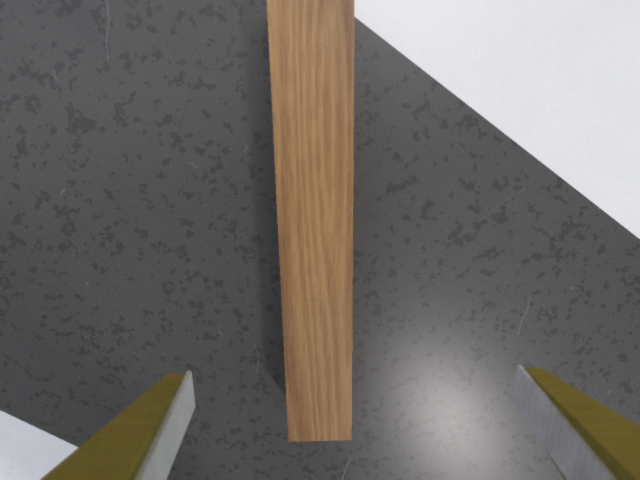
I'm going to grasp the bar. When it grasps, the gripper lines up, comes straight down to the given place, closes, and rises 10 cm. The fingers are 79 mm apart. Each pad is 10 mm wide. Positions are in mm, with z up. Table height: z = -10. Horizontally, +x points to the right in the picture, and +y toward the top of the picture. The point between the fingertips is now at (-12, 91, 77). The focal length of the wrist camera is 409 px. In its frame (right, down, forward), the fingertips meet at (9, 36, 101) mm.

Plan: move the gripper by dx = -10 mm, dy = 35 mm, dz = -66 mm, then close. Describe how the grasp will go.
It's held firmly, and lifts cleanly.

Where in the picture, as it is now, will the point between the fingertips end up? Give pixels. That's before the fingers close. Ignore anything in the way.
(313, 194)

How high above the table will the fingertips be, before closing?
21 mm

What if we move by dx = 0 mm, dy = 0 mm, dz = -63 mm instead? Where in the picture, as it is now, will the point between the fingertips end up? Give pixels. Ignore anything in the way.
(339, 284)

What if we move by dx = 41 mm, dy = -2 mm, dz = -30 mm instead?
(473, 328)

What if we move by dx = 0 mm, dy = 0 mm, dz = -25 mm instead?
(346, 333)
